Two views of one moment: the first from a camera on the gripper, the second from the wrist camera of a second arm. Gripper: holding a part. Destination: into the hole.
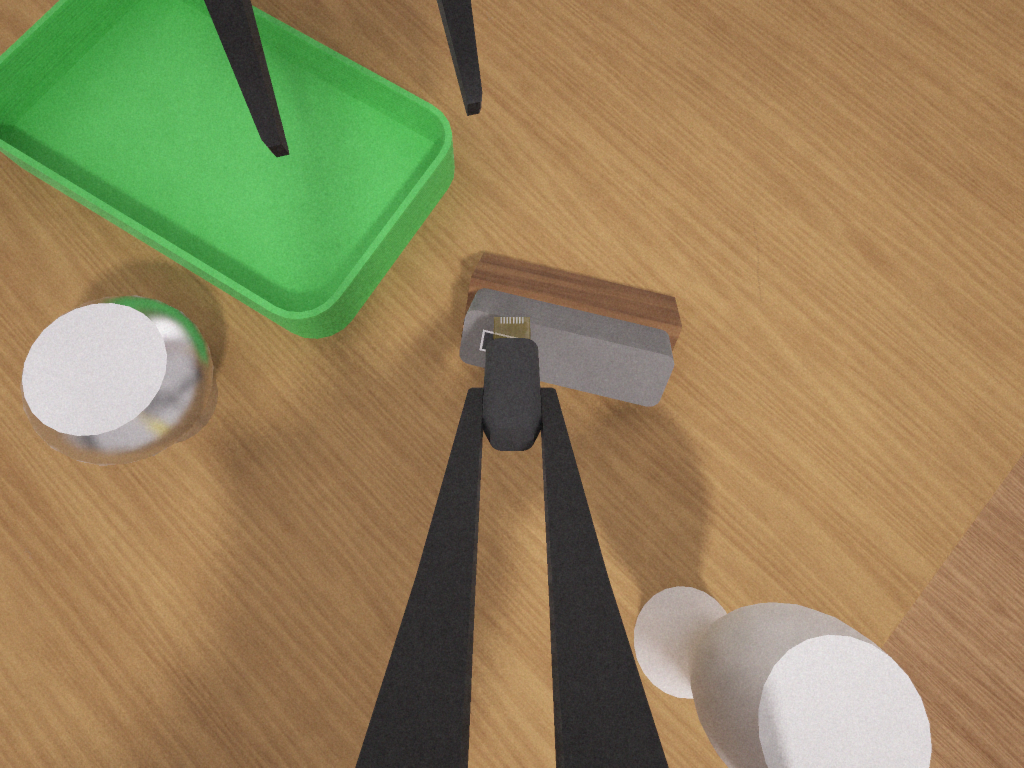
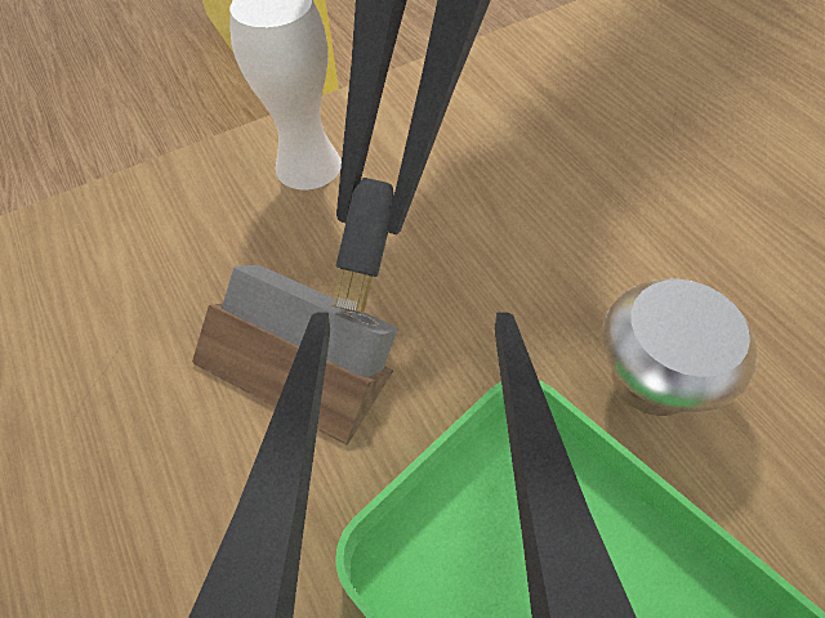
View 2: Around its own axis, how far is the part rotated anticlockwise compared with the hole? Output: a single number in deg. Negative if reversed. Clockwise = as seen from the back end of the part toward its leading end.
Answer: 10
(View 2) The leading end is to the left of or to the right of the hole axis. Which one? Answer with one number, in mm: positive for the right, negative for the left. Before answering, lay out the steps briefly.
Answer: Leading end at (347, 309), hole at (362, 318)
Gap along the axis ≈ 3.8 mm
Pushed straight in, it lands at (344, 318)
Its miss has a component of 16.4 px to the left
Scale that way ≈ 2.52 px/mm
Offset = 16.4 / 2.52 = 6.5 mm
Answer: -6.5
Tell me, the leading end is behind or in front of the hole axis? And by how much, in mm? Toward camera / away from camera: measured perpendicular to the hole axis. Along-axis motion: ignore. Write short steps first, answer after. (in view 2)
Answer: View 2: leading end at (347, 309), hole at (362, 318)
View 1: leading end at (512, 324), hole at (500, 344)
Let g be the gap along the axis, d the offset away from view 2's camera, and s the offset to the right in view 2
s ≈ -6.5 mm
In view 2 it looks 1.5 mm out along the axis: 0.97 g + 0.25 d = 1.5
In view 1 it looks -7.4 mm out along the axis: 0.5 g + 0.77 d + 0.4 s = -7.4
Solving: g = 3.8 mm, d = -8.7 mm
Answer: 8.7 mm in front
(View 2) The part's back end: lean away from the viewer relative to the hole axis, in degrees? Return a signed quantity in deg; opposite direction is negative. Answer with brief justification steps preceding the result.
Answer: If it were straight, the part would be seen about 76° from end-on
It's seen about 87° from end-on
Its back end leans 87 - 76 = 11° away from the viewer, so its leading end points toward the viewer
Answer: 11
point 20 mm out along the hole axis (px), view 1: (490, 374)
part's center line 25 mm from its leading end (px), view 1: (512, 374)
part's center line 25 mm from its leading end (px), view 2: (362, 247)
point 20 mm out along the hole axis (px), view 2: (378, 272)
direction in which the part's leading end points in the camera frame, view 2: [-0.23, 0.97, 0.02]
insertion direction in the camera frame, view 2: [-0.34, 0.92, 0.20]
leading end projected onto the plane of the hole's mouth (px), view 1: (513, 319)
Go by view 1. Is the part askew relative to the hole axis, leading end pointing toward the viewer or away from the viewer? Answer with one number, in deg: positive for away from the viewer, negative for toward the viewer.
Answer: -7
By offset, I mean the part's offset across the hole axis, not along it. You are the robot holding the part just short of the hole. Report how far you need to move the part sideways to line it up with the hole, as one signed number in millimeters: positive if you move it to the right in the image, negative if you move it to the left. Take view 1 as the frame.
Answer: -1.8 mm
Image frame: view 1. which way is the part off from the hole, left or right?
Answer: right
